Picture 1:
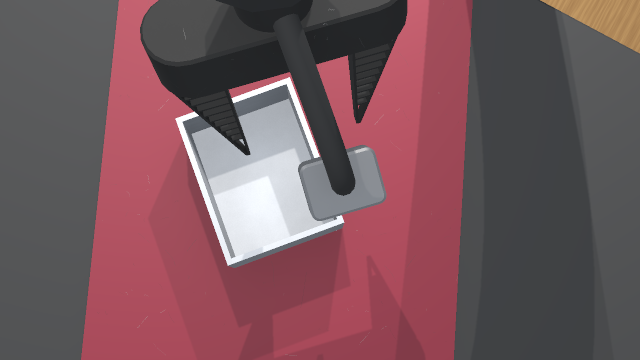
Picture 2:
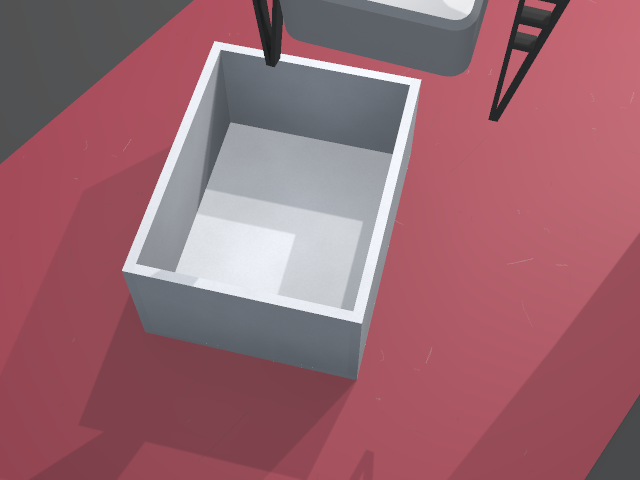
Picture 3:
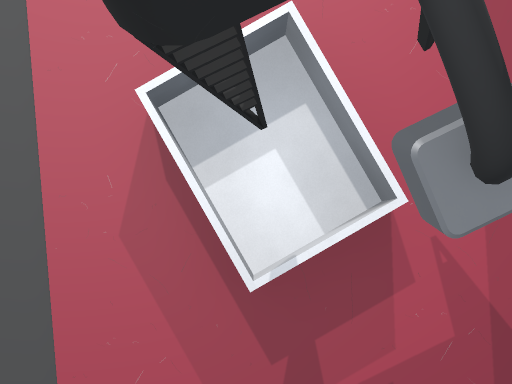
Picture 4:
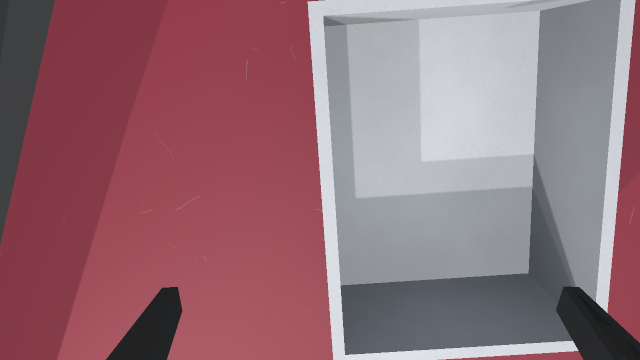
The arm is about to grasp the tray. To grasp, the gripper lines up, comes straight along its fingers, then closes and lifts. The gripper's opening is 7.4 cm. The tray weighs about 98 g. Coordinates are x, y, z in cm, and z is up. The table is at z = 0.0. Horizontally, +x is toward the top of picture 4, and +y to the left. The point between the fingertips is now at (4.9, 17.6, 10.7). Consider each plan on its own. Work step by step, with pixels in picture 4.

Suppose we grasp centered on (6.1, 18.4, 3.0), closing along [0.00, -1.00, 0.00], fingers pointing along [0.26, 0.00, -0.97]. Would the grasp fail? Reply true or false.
Open fingertips: (219, 157) and (434, 156)
Their height above the table: 3.0 cm
Way in: clear.
The fingers overlap it by 2.4 cm from their tips.
Width at the pads: 0.4 cm
Once gripped, the pads press on it head-on.
Weight: about 98 g
Center of mass: (442, 167)
The pads can hold that.
Answer: false

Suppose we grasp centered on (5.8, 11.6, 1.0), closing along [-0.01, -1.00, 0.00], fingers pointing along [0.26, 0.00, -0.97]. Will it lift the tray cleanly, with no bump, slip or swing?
Open fingertips: (404, 153) and (595, 154)
Their height above the table: 1.0 cm
Way in: clear.
The fingers overlap it by 4.4 cm from their tips.
Width at the pads: 0.3 cm
Once gripped, the pads press on it head-on.
Weight: about 98 g
Center of mass: (442, 167)
The pads can hold that.
Answer: Yes.
